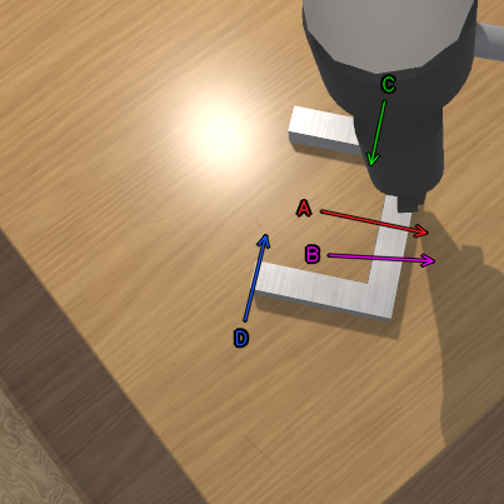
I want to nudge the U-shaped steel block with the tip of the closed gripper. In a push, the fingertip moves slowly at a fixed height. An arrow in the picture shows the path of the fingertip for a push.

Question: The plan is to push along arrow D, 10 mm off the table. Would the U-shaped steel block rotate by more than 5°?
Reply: Yes
